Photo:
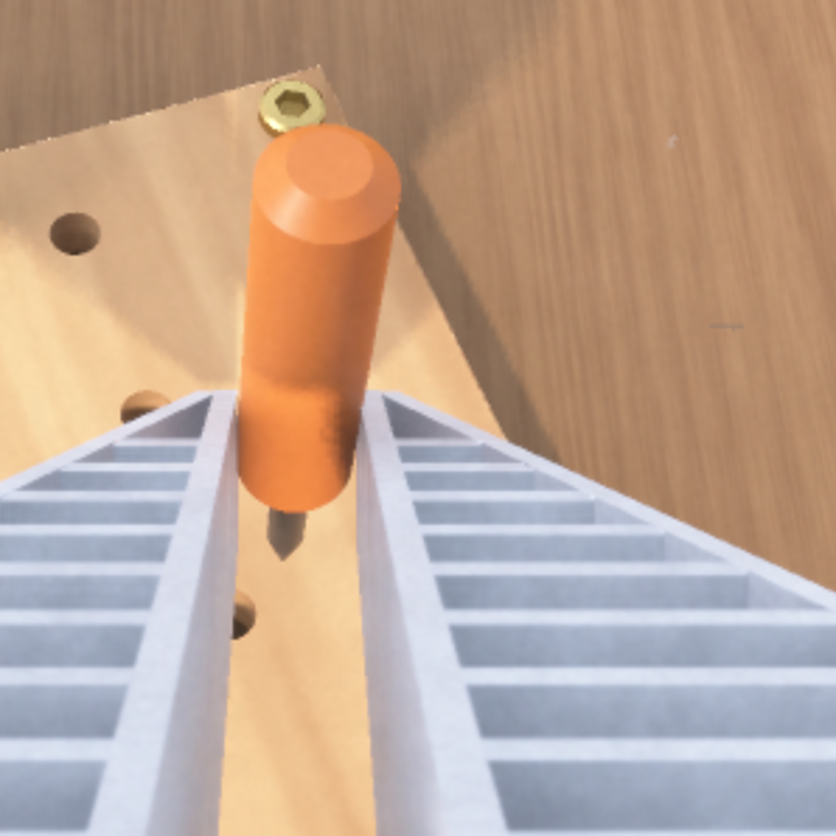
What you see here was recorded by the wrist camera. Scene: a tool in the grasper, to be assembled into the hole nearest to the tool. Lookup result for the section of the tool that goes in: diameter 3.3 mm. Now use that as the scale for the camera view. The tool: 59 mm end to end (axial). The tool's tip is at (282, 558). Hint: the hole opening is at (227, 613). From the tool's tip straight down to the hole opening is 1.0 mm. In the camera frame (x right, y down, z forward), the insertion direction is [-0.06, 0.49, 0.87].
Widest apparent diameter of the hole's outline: 57 px
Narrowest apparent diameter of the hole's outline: 52 px
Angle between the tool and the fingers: 44°
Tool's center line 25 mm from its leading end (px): (298, 422)
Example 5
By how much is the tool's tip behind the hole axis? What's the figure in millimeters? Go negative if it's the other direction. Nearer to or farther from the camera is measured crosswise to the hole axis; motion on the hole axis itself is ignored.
5.4
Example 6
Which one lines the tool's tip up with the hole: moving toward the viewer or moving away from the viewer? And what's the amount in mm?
5.4 mm toward
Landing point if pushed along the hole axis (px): (281, 563)
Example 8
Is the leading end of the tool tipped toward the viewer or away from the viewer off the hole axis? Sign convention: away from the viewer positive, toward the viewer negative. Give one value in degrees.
0
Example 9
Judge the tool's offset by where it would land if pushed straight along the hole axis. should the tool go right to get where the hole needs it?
no
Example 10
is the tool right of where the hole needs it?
yes
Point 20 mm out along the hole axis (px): (234, 513)
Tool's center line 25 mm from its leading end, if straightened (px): (299, 422)
